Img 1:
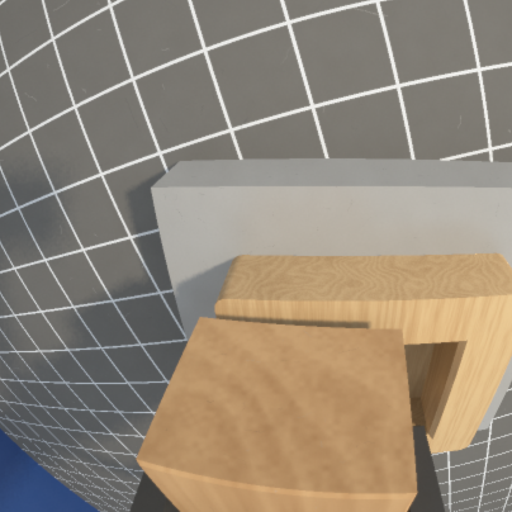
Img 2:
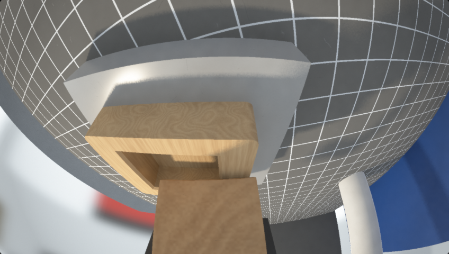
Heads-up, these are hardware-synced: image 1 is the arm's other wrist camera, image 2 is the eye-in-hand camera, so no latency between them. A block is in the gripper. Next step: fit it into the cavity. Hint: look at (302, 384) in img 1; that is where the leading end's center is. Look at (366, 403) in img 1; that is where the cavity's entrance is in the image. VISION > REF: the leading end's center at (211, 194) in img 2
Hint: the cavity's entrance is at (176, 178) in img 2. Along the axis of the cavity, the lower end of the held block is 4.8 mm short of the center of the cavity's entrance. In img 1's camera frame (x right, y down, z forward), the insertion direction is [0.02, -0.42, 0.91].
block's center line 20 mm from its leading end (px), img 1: (294, 436)
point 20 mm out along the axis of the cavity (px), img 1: (370, 449)
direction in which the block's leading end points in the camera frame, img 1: [0.08, -0.45, 0.89]
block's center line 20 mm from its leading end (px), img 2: (211, 221)
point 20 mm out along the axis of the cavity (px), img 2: (171, 207)
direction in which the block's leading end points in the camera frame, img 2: [-0.05, -0.73, 0.69]
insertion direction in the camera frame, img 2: [0.01, -0.75, 0.66]
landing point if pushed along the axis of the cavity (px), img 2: (211, 188)
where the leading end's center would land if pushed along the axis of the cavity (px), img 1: (303, 373)

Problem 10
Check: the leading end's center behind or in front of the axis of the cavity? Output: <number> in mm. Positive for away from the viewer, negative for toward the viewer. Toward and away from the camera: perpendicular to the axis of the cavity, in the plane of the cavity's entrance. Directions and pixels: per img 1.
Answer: -17.9

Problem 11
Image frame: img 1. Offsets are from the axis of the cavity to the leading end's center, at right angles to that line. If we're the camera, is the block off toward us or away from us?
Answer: toward us

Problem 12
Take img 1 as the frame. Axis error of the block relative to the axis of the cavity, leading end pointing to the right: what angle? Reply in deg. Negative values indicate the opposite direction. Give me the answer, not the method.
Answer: 4

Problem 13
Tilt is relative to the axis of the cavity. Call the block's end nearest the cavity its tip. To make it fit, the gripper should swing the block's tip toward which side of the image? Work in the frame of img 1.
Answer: Left

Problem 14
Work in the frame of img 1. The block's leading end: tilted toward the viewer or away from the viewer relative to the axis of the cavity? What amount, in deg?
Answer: 2° toward

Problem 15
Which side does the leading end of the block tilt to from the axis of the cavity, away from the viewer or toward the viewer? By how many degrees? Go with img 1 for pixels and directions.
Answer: 2° toward
